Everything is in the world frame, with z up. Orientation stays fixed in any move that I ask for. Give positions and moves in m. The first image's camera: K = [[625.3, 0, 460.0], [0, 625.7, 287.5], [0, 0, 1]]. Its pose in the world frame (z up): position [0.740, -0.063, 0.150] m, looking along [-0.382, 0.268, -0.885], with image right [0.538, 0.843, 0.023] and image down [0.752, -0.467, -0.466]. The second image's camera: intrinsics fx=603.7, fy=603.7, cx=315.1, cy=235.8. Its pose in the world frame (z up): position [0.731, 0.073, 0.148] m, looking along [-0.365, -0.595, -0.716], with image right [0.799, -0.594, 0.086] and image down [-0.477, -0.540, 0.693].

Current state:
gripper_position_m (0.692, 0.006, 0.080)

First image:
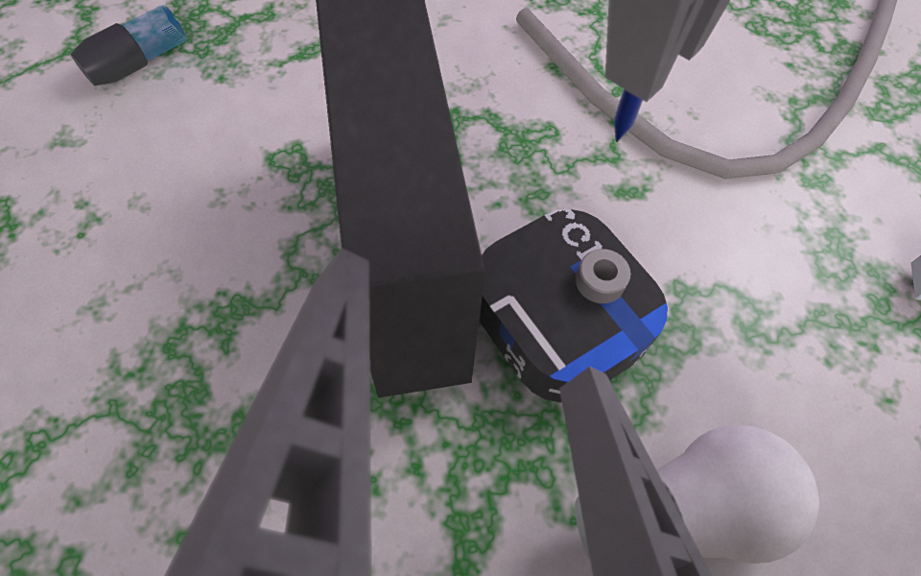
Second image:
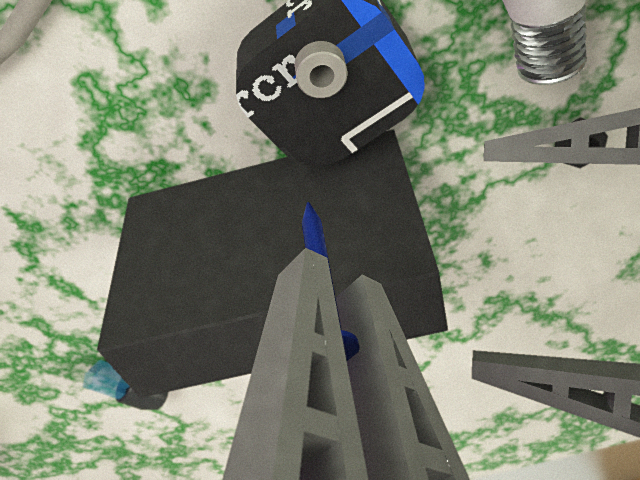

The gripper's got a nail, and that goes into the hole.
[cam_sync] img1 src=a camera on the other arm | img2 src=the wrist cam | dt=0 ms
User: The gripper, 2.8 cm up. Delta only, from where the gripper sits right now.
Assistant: (0.000, 0.000, 0.028)
